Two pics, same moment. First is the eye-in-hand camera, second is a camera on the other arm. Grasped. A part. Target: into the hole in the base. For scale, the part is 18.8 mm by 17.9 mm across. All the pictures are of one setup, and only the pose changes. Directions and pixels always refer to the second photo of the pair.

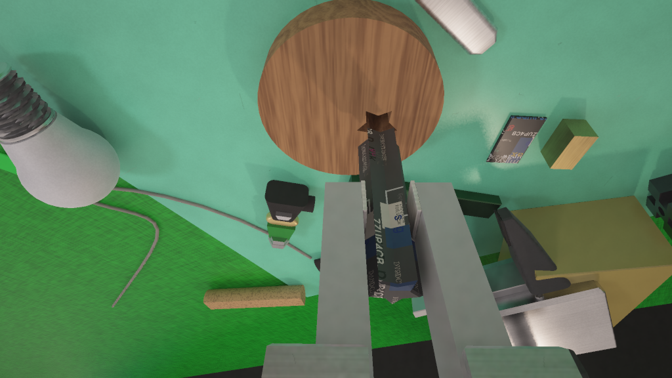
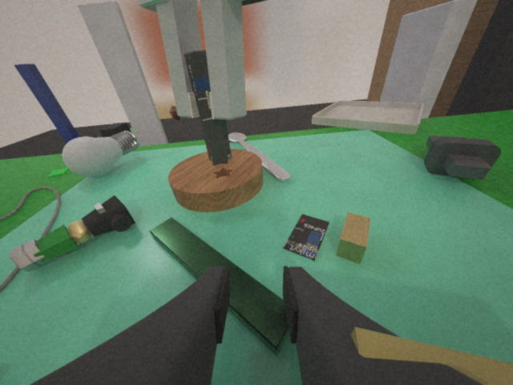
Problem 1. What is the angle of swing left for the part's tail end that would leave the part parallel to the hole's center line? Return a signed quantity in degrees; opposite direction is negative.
0
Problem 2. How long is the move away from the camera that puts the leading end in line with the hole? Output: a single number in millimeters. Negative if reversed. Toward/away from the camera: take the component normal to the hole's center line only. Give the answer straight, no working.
0.0
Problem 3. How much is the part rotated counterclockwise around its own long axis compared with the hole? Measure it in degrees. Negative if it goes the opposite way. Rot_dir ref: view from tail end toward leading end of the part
0
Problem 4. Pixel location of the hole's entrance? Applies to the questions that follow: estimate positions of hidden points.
(223, 172)
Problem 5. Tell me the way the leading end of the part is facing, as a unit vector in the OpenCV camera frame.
[0.08, 0.82, 0.57]
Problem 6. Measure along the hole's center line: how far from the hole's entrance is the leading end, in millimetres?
10.9 mm

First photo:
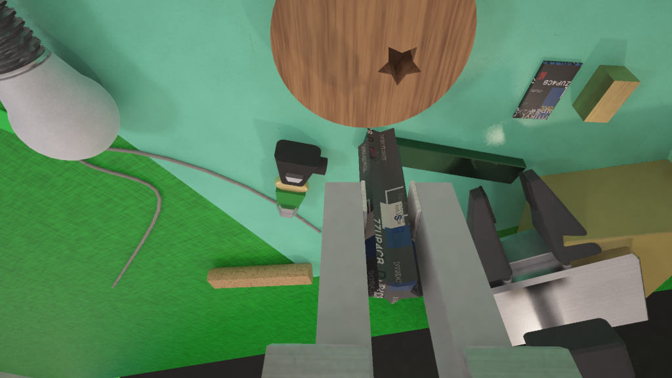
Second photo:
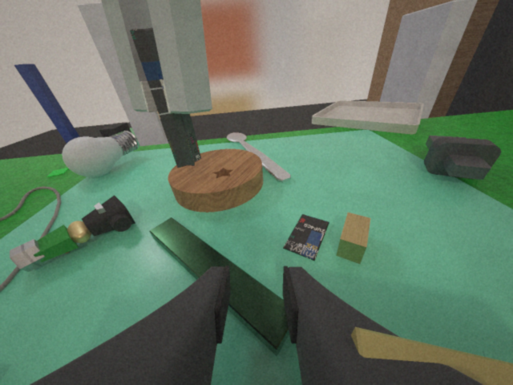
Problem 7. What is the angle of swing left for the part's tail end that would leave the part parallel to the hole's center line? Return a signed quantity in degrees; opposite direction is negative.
0
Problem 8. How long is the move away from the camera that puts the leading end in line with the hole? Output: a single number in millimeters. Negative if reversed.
+11.9
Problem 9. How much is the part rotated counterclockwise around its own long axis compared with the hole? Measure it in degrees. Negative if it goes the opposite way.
0
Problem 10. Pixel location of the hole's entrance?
(223, 172)
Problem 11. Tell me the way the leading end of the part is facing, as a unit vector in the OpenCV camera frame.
[0.07, 0.82, 0.57]
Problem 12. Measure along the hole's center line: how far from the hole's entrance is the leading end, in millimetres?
20.1 mm

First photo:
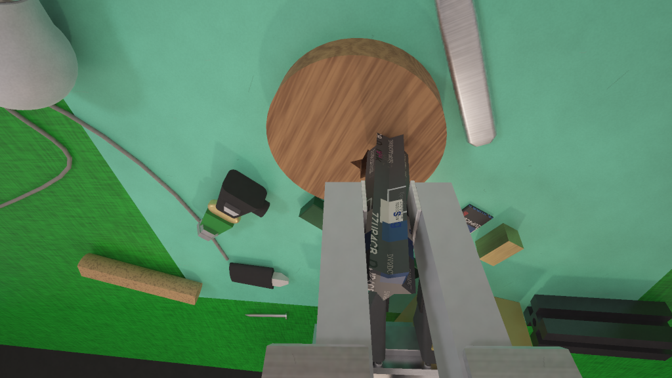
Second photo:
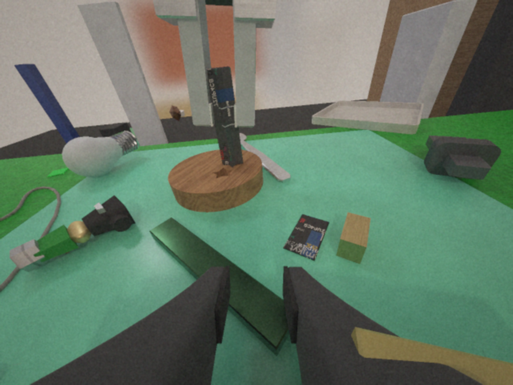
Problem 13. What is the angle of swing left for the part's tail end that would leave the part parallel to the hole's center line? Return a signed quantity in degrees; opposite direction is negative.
0
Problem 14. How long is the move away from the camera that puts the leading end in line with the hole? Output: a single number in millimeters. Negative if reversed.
-11.4
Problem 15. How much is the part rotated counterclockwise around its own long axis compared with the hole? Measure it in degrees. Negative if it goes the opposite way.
+26
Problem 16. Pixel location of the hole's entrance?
(223, 172)
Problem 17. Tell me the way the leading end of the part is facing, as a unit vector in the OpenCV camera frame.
[0.08, 0.82, 0.56]
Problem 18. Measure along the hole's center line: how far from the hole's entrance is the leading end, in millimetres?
1.9 mm

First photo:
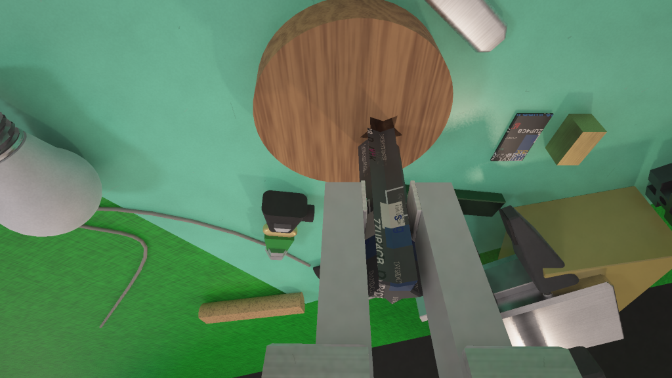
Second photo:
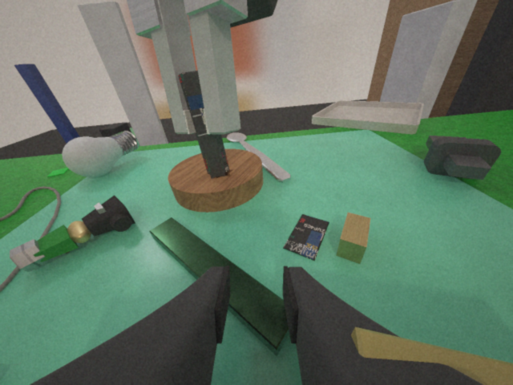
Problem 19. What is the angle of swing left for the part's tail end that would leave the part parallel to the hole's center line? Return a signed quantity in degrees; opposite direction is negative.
-2
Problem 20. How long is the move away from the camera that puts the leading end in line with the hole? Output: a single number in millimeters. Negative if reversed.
+2.7
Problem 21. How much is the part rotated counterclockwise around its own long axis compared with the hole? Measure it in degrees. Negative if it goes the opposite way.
0
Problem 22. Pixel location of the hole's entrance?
(223, 172)
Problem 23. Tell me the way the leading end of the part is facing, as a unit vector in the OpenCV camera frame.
[0.13, 0.84, 0.52]
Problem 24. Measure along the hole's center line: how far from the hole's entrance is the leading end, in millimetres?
1.1 mm

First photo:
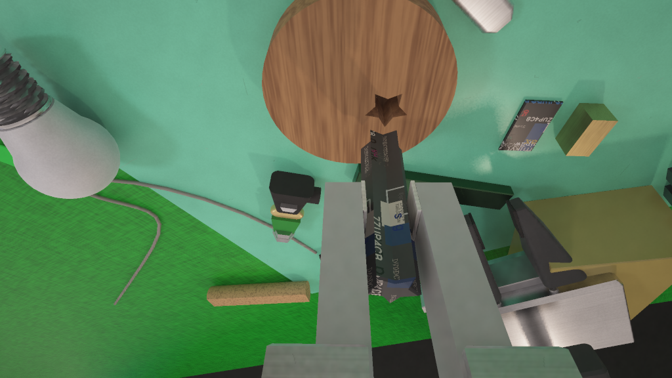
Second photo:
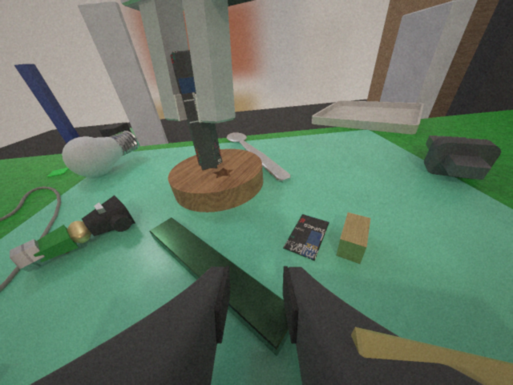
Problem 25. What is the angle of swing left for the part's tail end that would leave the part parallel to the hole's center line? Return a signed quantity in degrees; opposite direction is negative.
0
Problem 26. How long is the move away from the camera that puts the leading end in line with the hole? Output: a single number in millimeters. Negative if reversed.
+6.2
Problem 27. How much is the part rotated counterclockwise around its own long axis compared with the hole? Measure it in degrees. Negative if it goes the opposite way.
0
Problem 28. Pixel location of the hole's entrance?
(223, 172)
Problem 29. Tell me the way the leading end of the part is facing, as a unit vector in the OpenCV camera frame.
[0.09, 0.85, 0.52]
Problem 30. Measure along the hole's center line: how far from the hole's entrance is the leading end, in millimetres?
11.1 mm
